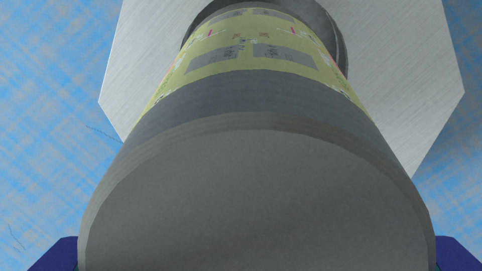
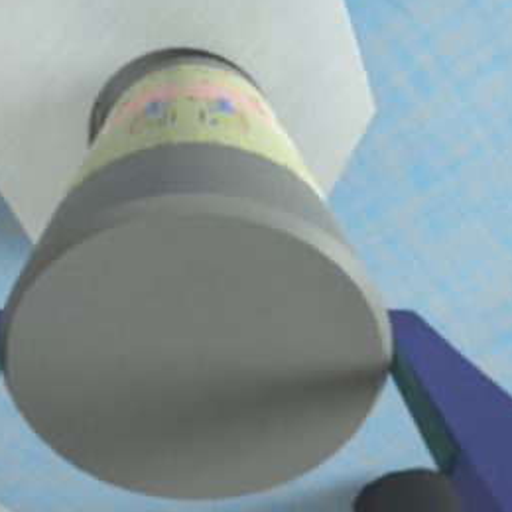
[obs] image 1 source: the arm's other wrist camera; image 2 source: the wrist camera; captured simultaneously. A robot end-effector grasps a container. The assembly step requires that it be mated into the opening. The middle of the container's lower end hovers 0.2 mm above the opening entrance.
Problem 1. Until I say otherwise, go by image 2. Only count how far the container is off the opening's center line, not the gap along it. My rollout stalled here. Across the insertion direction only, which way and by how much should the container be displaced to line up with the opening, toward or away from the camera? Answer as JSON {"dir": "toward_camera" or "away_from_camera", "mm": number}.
{"dir": "away_from_camera", "mm": 2}
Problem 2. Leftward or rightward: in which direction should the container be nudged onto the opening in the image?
Leftward
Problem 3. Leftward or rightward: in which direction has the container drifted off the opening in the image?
Rightward
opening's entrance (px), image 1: (262, 73)
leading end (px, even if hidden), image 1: (253, 77)
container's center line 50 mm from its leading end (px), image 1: (253, 124)
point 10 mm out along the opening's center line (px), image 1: (263, 80)
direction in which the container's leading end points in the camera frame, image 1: [0.02, -0.42, 0.91]
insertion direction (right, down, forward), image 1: [0.02, -0.42, 0.91]
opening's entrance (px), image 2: (180, 144)
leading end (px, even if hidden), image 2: (190, 140)
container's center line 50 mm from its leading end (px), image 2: (191, 195)
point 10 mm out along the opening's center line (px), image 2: (180, 153)
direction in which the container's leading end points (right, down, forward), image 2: [0.02, -0.42, 0.91]
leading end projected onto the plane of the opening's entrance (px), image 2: (190, 140)
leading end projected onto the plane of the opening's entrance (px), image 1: (253, 77)
